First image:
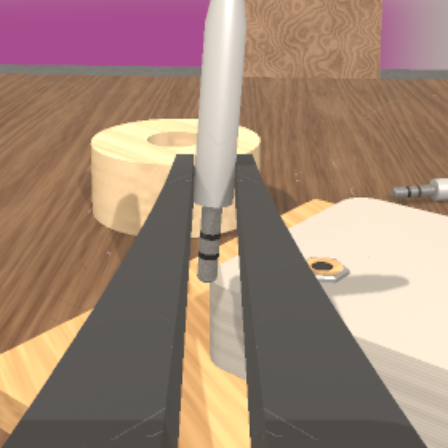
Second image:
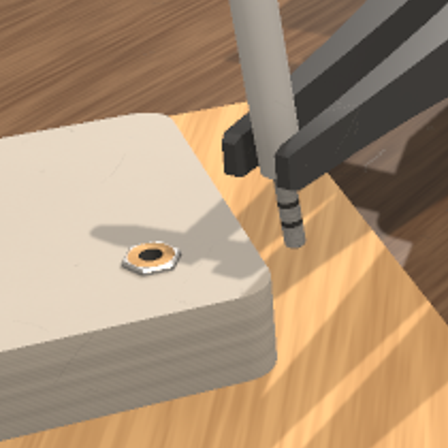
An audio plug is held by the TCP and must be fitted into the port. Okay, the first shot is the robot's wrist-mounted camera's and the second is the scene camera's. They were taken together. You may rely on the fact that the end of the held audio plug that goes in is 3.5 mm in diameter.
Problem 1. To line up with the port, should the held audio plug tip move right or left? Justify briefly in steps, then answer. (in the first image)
Leading end at [206, 280], port at [322, 266]
Gap along the axis ≈ 2.2 mm
Pushed straight in, it lands at [206, 291]
Its miss has a component of 115.0 px left
Scale that way ≈ 5.56 px/mm
Offset = 115.0 / 5.56 = 20.7 mm
So: right
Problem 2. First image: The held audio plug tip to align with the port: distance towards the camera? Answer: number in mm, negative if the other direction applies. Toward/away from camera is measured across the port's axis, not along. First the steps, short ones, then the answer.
The first image: leading end at [206, 280], port at [322, 266]
The second image: leading end at [295, 244], port at [151, 255]
Let g be the gap along the axis, d the offset away from the first image's camera, and s the offset to the right in the first image
s ≈ -20.7 mm
In the first image it looks -3.4 mm out along the axis: 0.91 g + 0.41 d + 0.03 s = -3.4
In the second image it looks -1.1 mm out along the axis: 0.86 g - 0.36 d + 0.35 s = -1.1
Solving: g = 2.2 mm, d = -11.7 mm
So: -11.7
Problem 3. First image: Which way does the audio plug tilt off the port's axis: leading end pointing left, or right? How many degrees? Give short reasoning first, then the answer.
Leading end at [206, 280]
30 mm back along its center line: [219, 109]
If it were straight, that would be at [206, 110]
The difference has a component of 12.2 px right
At about 5.94 px/mm, that's 12.2 / 5.94 = 2.1 mm
Its top leans asin(2.1 / 30) = 4° that way, so its leading end points left
So: left, 4°
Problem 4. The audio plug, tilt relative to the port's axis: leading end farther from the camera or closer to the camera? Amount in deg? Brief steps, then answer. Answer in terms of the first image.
If it were straight, the audio plug would be seen about 65° from end-on
It's seen about 68° from end-on
Its top leans 68 - 65 = 3° farther from the camera, so its leading end points closer to the camera
So: closer, 3°
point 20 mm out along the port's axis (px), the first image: [324, 162]
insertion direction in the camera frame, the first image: [0.00, 0.98, 0.17]
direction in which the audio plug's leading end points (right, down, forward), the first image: [-0.07, 0.99, 0.12]
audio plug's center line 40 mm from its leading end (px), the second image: [255, 12]
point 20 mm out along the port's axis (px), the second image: [137, 144]
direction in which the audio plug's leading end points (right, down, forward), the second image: [0.12, 0.82, 0.56]
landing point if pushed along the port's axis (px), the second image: [296, 256]
